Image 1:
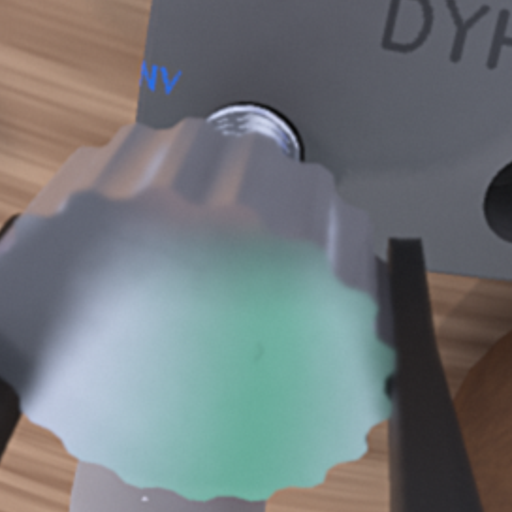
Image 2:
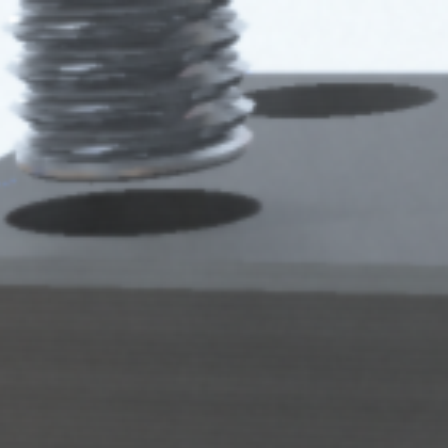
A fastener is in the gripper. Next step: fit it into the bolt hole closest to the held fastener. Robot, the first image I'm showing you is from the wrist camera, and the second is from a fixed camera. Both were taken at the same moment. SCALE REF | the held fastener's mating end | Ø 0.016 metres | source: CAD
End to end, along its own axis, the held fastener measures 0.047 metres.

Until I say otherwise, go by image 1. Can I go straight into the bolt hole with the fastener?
No. Swing the fastener's rear end 2 deg toward the viewer, pivoting on its tip. Shift the fastener 1.4 mm away from the viewer. Then guide it straight in.
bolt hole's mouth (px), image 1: (249, 154)
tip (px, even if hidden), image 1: (247, 153)
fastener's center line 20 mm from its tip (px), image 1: (224, 222)
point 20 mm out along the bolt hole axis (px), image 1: (233, 216)
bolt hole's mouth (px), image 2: (132, 211)
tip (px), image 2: (134, 158)
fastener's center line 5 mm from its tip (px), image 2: (128, 80)
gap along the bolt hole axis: 3.2 mm
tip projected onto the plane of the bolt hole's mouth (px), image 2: (136, 207)
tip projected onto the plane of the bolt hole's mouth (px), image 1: (249, 145)

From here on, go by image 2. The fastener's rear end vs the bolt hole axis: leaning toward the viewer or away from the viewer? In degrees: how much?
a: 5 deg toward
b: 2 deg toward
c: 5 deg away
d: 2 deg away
b

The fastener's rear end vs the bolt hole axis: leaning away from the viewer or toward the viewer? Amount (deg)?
2 deg toward
